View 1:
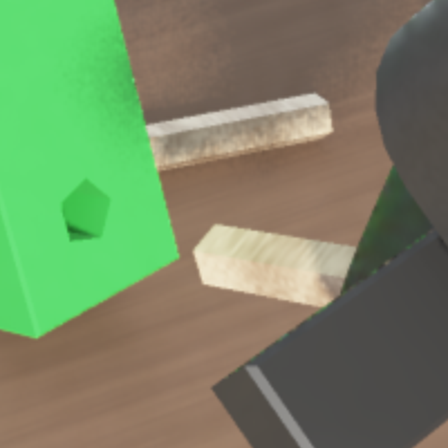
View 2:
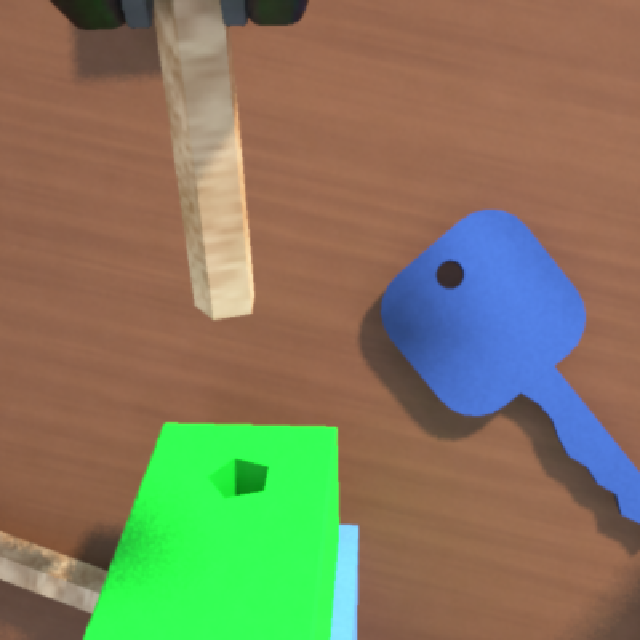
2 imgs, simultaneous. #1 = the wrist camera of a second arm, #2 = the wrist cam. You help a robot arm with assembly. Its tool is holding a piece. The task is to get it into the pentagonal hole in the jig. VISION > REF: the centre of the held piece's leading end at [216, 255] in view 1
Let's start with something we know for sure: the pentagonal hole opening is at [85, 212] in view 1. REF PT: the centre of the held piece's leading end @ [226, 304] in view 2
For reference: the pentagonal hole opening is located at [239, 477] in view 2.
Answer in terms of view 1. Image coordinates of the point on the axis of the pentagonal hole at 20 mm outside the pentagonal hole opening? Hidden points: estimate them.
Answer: [196, 230]
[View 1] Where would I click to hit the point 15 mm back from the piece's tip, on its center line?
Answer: [311, 272]
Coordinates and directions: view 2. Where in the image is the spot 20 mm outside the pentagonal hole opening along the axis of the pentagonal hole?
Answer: [223, 338]
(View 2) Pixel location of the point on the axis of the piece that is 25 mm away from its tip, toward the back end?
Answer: [199, 58]
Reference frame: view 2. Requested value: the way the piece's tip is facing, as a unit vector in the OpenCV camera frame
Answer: [0.02, 0.77, 0.64]
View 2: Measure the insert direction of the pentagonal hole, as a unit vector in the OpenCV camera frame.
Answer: [0.02, 0.77, 0.64]
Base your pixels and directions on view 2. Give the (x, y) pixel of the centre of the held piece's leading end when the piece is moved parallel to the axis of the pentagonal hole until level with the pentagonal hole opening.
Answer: [245, 464]
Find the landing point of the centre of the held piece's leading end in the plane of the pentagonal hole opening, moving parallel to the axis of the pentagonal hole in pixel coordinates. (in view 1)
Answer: [89, 232]
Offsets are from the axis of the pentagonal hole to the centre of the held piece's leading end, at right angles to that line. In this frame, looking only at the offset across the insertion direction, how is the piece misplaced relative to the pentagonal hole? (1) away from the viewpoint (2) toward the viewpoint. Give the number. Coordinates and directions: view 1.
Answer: 1
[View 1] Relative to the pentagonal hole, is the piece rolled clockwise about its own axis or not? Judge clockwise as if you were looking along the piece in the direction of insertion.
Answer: no
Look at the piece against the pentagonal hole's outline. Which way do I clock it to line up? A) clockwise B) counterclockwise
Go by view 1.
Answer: A
